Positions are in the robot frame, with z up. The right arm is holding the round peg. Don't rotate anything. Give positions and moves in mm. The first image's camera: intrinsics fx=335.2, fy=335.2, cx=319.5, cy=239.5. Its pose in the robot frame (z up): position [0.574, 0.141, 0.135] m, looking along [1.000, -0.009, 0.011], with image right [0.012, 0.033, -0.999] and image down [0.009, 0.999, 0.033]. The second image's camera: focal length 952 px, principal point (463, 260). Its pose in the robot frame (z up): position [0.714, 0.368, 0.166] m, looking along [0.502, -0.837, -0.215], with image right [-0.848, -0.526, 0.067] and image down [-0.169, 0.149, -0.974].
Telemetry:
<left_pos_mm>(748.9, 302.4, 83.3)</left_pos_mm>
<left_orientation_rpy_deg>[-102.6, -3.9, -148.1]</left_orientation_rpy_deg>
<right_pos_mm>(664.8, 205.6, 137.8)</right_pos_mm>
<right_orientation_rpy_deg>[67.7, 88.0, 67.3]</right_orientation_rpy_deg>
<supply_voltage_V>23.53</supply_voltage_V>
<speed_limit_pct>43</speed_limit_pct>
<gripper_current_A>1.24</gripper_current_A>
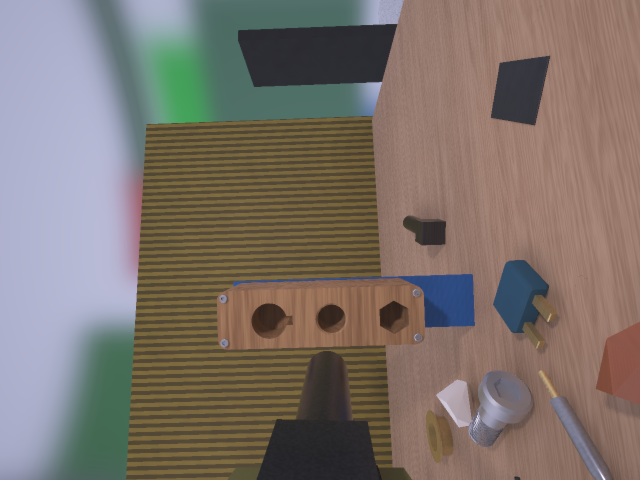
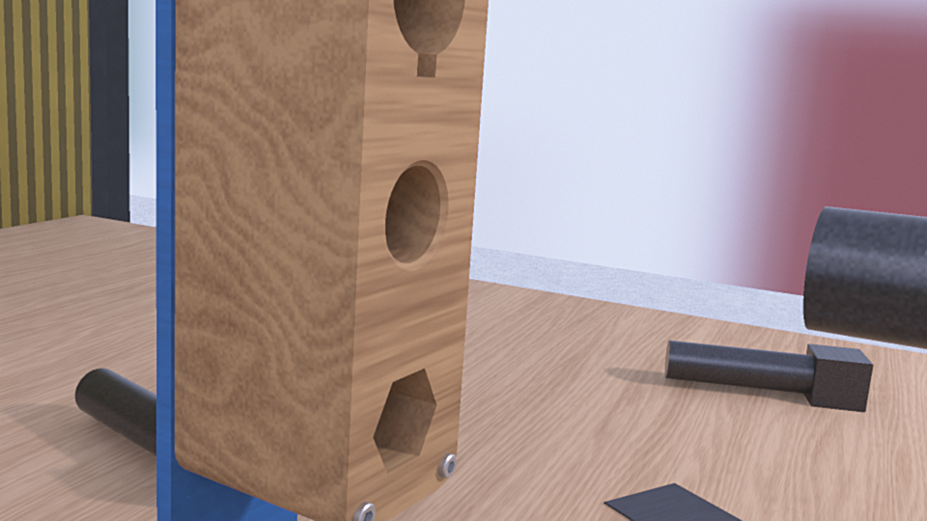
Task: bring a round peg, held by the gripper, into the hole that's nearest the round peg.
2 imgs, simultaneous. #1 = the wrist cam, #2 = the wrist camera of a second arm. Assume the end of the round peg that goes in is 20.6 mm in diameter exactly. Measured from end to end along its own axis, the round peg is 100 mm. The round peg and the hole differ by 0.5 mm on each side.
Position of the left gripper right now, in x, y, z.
(748.9, 302.4, 83.3)
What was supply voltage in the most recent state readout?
23.53 V
